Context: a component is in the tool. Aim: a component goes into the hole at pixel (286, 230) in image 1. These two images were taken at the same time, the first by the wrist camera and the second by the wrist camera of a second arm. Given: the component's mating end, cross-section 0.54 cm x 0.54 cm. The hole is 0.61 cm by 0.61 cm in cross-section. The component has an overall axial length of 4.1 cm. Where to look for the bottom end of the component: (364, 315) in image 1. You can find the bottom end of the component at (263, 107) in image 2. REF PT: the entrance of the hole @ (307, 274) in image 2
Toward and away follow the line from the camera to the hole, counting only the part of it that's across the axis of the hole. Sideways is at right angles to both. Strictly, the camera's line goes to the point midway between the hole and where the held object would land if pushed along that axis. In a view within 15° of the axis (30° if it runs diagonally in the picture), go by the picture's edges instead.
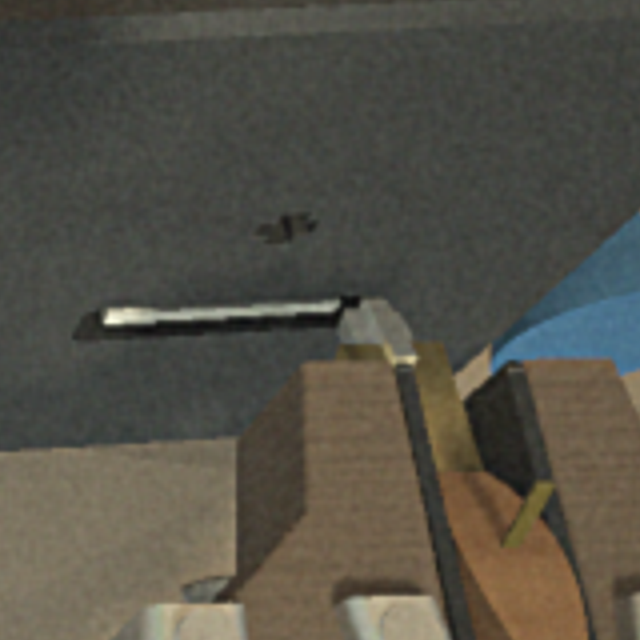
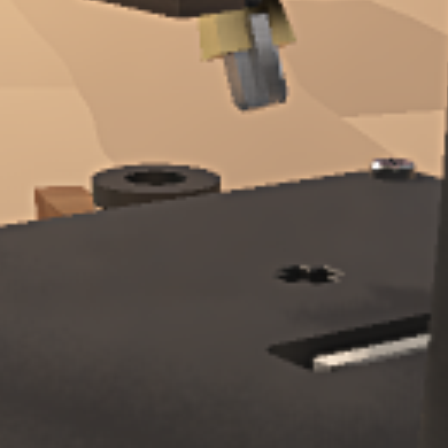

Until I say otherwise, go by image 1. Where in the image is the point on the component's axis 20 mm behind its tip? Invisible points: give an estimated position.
(444, 471)

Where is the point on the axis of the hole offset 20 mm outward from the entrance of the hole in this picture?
(332, 403)

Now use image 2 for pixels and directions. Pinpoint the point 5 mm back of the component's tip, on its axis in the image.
(251, 57)

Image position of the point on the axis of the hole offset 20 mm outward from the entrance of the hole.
(312, 68)

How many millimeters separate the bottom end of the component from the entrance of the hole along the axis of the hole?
14.8 mm

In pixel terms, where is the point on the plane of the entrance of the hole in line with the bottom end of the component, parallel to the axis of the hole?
(260, 252)

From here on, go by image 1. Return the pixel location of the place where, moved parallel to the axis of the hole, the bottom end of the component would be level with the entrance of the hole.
(327, 183)

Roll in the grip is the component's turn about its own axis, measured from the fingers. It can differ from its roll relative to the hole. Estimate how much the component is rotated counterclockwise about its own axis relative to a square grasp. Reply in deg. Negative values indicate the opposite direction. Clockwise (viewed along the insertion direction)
+1

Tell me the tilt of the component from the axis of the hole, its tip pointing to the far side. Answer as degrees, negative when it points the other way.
+20

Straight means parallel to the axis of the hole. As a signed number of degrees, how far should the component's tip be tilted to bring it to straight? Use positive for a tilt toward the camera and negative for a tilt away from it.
+20°

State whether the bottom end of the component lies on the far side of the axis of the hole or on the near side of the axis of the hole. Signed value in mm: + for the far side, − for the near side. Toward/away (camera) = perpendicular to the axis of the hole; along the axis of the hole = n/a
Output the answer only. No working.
-7.3

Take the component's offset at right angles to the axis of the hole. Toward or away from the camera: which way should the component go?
Away from the camera

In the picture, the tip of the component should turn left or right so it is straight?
right

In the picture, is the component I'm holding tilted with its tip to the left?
Yes
